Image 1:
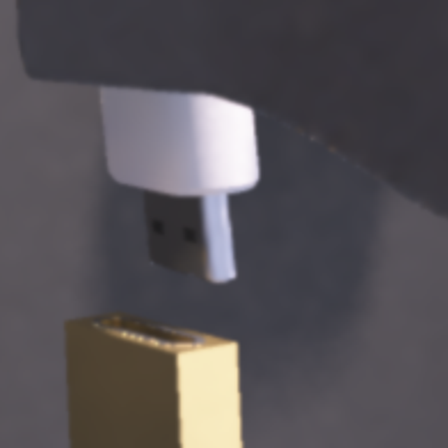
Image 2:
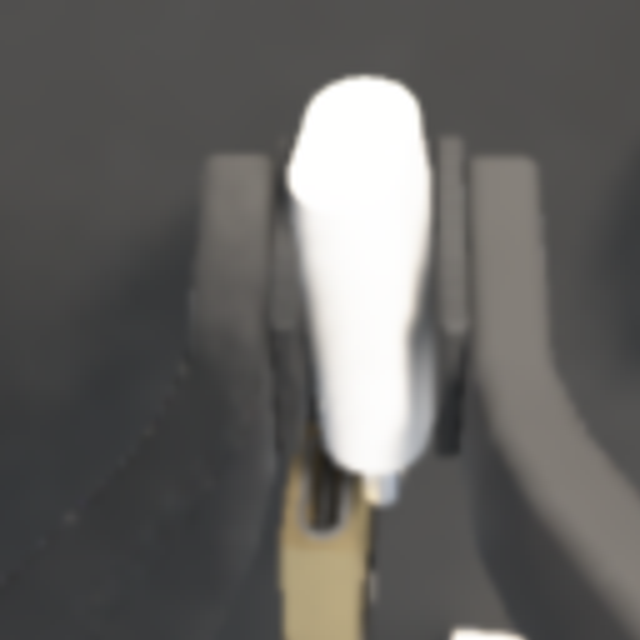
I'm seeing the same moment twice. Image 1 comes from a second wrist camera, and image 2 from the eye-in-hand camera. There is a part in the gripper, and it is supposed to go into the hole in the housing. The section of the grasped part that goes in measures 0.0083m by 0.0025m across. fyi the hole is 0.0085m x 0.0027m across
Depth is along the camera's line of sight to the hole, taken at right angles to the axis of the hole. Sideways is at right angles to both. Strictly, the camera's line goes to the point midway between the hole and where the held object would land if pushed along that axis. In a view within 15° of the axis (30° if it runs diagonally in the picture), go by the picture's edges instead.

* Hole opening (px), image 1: (147, 331)
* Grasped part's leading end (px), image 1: (191, 270)
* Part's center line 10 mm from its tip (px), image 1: (177, 142)
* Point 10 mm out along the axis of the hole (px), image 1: (141, 199)
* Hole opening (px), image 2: (325, 485)
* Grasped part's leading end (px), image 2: (391, 460)
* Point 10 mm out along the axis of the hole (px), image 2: (324, 410)
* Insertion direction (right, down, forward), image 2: [0.01, 0.67, 0.74]
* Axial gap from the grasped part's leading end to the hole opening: 4.0 mm
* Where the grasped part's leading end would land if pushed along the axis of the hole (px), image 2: (390, 489)
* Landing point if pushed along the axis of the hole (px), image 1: (194, 322)
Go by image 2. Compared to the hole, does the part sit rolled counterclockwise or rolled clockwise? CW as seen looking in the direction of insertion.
Clockwise
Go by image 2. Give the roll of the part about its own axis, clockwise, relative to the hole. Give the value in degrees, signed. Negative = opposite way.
7.6
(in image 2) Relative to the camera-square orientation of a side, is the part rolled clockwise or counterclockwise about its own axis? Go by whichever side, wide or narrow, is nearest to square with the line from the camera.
Clockwise
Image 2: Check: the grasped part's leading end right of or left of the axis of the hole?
Right
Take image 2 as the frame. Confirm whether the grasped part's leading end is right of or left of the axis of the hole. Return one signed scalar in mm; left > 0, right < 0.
-5.0
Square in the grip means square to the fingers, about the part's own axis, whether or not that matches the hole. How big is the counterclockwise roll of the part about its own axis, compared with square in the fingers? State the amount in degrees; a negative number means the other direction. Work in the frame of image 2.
-11.6
